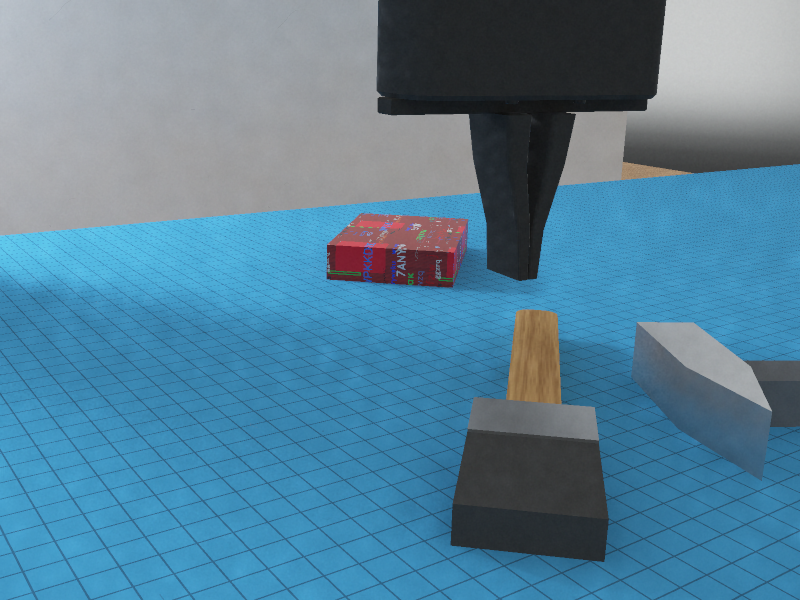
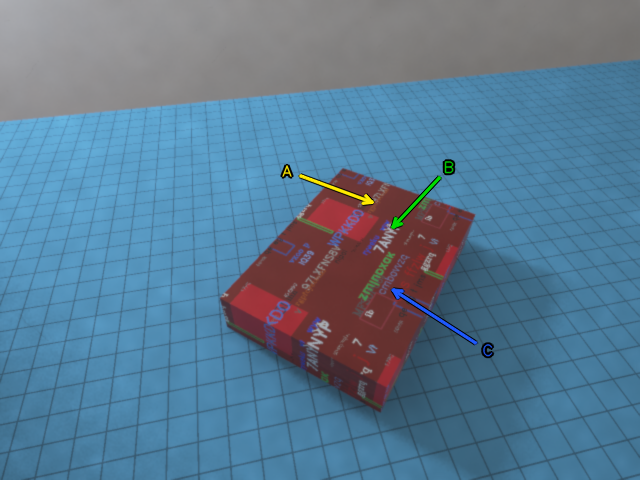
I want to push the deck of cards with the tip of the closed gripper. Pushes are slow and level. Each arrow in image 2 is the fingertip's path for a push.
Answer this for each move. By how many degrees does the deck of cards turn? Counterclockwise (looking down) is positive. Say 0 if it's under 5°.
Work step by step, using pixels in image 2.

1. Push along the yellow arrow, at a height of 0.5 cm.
Center of mass: (358, 267)
Path: (300, 175) to (371, 202)
Looking along the push, its line passes 4.7 cm left of the center of mass.
Pushing on the left turns it clockwise.
Answer: -23
